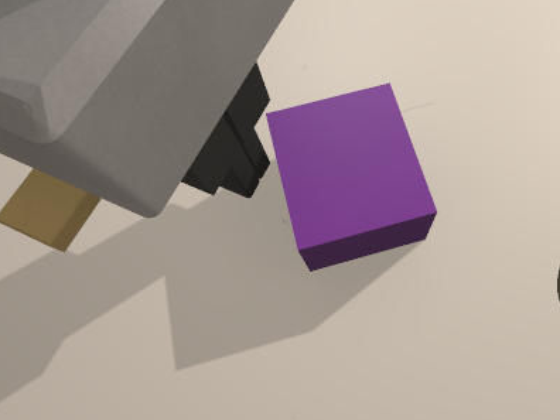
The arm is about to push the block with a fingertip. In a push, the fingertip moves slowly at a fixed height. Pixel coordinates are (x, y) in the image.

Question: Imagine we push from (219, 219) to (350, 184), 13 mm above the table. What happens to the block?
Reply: It slides along with almost no turn.
